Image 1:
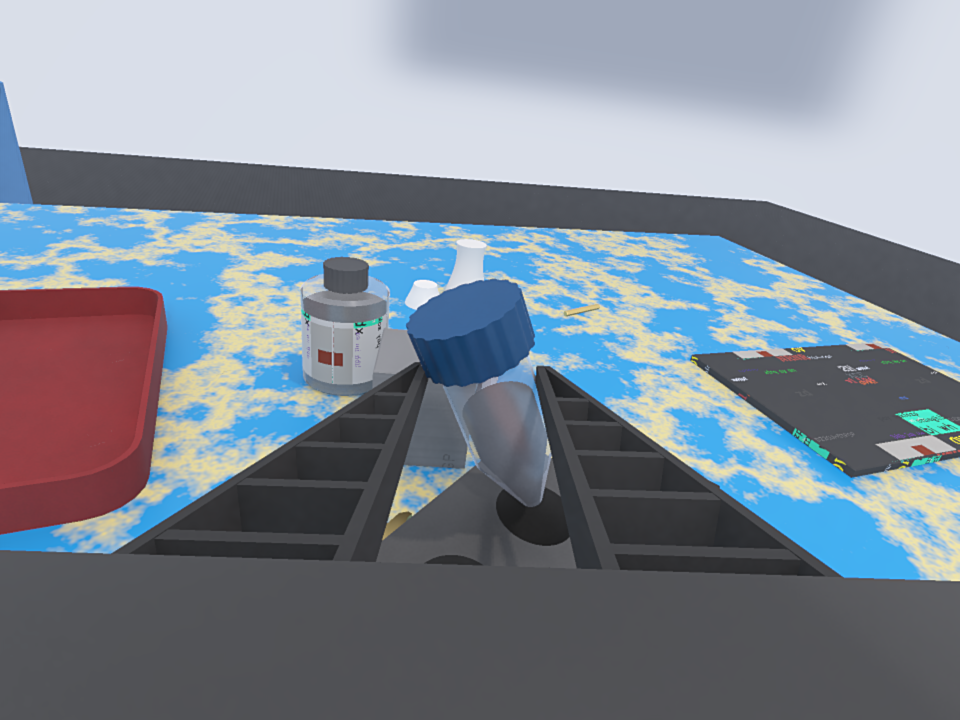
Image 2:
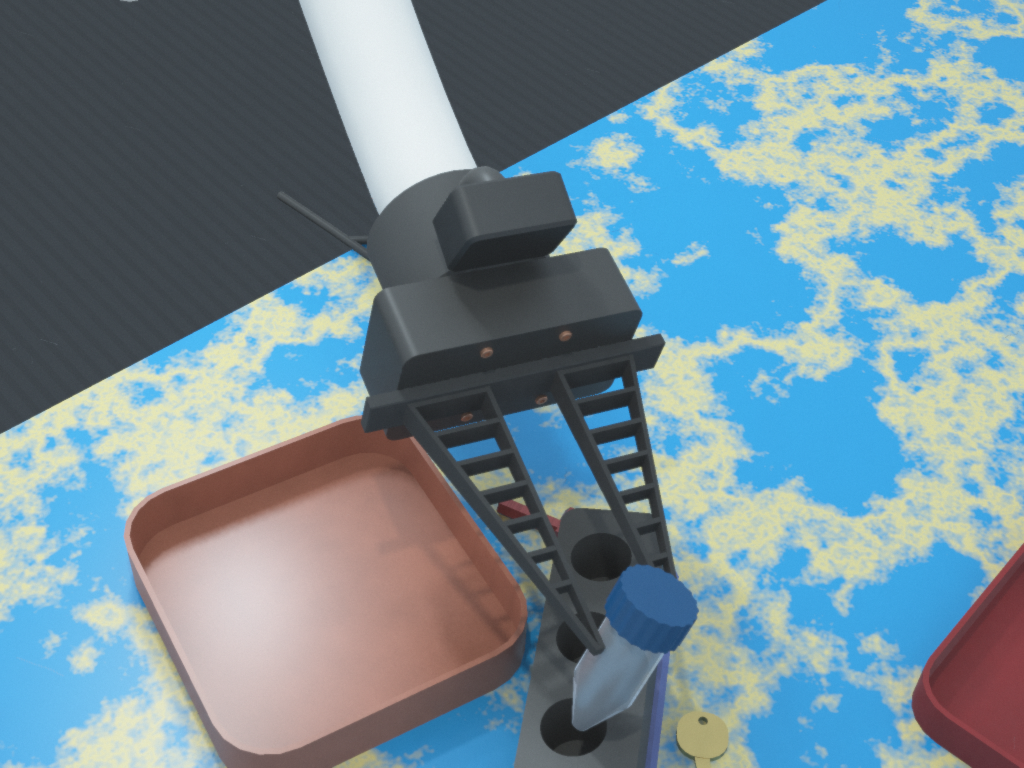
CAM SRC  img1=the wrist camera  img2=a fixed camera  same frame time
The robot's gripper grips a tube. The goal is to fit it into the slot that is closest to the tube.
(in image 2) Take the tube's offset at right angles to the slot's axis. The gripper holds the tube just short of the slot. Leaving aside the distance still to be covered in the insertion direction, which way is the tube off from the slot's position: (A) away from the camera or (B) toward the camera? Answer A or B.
B
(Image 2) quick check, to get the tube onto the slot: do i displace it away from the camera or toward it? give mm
away from the camera, 1 mm
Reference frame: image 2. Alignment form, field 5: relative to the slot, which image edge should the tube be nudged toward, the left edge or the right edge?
Left edge
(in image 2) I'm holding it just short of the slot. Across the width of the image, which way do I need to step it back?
To the left.
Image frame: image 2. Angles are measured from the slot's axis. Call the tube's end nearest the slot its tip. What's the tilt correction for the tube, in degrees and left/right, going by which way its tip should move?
28° right
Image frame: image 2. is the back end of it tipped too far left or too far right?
right
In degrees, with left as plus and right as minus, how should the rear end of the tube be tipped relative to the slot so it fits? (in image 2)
+28°
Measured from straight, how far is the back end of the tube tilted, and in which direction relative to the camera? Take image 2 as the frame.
12°, away from the camera
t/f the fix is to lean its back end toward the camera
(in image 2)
true
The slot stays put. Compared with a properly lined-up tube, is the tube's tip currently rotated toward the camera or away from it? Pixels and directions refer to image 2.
The tip is rotated 12° toward the camera.
